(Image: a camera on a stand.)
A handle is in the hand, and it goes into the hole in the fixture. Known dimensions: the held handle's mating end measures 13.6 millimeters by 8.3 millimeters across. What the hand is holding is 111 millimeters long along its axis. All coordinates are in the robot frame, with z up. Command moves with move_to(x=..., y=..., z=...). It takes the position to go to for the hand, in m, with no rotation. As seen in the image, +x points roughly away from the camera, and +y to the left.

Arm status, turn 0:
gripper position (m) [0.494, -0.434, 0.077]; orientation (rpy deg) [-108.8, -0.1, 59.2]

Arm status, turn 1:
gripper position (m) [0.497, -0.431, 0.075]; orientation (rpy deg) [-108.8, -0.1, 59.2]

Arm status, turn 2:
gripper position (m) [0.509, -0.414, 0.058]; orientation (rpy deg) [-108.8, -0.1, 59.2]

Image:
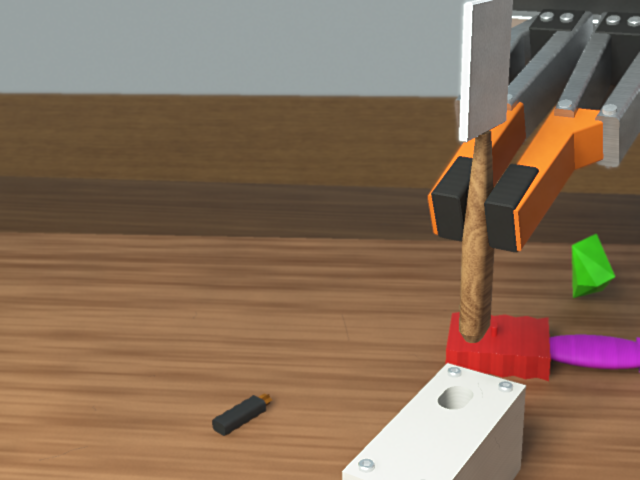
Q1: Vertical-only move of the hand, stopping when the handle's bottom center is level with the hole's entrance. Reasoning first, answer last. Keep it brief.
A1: Now at [0.509, -0.414, 0.058]
Move by [0.000, 0.000, -0.026]
x: 0.509 + 0.000 = 0.509
y: -0.414 + 0.000 = -0.414
z: 0.058 - 0.026 = 0.032
Answer: move_to(x=0.509, y=-0.414, z=0.032)
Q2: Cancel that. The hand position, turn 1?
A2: [0.497, -0.431, 0.075]
